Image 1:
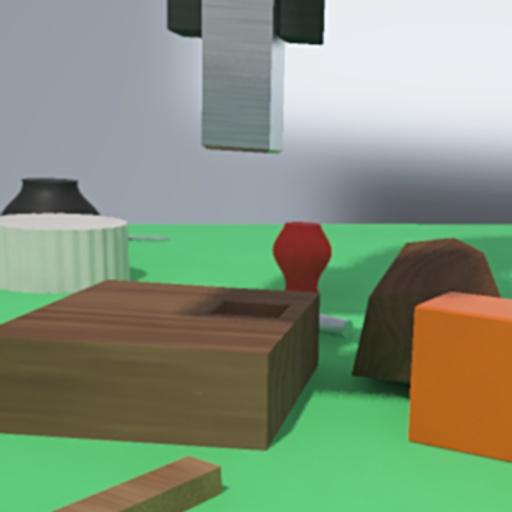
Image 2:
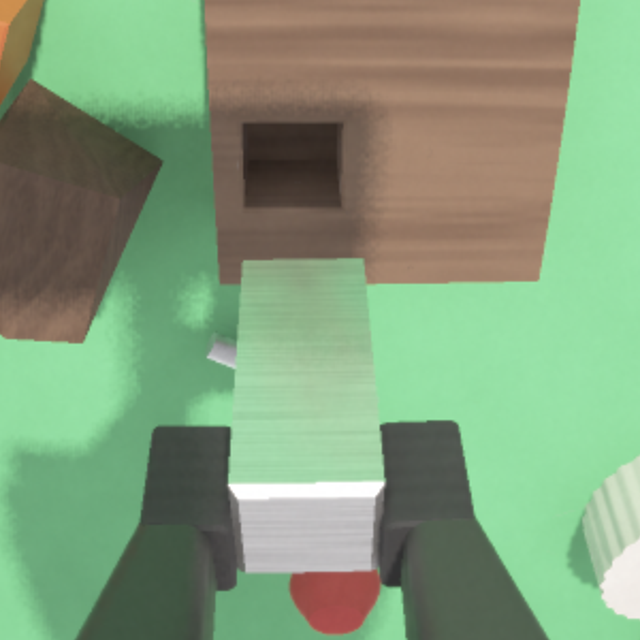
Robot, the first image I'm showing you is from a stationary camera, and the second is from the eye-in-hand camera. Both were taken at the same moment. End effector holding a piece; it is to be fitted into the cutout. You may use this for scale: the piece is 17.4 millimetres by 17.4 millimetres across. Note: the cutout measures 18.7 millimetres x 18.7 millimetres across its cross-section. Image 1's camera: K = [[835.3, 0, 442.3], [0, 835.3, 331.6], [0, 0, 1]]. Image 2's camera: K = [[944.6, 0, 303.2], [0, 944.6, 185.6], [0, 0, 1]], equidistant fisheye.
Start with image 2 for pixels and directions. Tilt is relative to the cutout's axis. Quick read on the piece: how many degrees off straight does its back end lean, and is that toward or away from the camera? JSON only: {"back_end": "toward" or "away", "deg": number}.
{"back_end": "away", "deg": 2.0}

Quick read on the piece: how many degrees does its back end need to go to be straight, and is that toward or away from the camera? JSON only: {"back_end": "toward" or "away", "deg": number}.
{"back_end": "toward", "deg": 2.0}

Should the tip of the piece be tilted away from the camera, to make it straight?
Yes

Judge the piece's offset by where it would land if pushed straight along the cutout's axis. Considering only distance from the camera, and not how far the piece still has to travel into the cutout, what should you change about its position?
Move it farther from the camera

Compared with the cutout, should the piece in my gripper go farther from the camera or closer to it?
It should go farther from the camera.

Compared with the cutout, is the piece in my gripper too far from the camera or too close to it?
It's too close to the camera.

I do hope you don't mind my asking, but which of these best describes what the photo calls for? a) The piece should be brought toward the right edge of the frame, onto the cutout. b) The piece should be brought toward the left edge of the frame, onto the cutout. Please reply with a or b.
b
